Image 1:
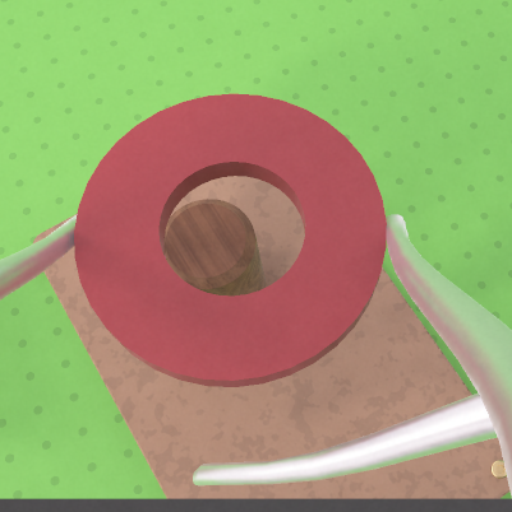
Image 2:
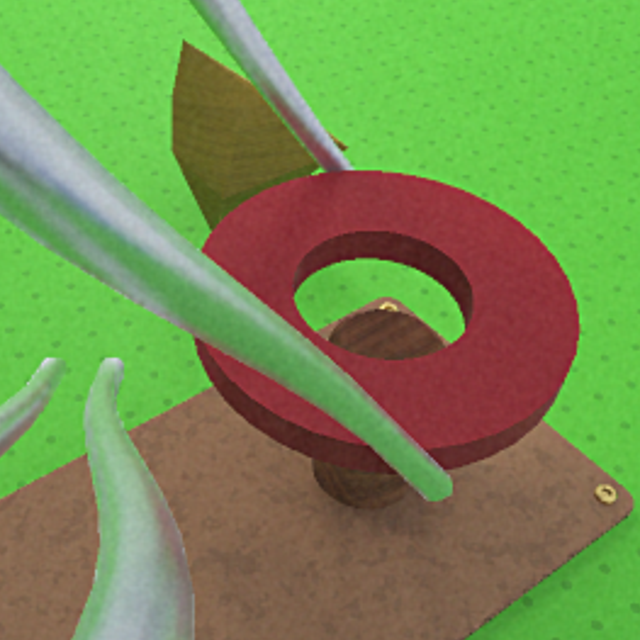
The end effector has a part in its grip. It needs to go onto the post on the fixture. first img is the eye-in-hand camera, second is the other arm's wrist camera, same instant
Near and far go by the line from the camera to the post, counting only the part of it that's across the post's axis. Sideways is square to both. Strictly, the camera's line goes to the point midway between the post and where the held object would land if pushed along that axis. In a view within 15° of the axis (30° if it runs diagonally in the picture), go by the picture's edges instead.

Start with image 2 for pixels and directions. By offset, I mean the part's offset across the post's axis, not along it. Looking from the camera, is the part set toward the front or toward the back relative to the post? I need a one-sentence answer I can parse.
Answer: It is set toward the front.
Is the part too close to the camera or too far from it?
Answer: Too close
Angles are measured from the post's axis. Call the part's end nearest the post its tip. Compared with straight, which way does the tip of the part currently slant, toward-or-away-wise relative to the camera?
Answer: Away from the camera
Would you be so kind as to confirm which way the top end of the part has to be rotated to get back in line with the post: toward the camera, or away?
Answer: Away
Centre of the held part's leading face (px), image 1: (235, 238)
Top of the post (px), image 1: (205, 239)
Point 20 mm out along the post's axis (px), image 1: (191, 203)
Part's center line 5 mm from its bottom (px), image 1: (233, 229)
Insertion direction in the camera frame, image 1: [-0.02, 0.38, 0.93]
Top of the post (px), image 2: (388, 343)
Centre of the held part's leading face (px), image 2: (376, 319)
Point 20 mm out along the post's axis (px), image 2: (405, 259)
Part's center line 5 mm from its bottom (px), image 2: (381, 297)
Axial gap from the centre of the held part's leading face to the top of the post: 14.6 mm
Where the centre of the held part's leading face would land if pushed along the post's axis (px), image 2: (365, 379)
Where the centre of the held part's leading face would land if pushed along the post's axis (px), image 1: (242, 263)
